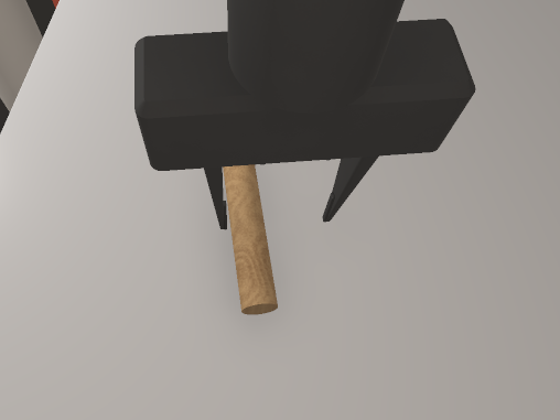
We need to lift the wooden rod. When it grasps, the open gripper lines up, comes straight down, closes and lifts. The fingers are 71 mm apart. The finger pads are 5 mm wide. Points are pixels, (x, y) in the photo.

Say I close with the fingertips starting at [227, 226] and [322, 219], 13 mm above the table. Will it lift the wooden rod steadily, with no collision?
Yes
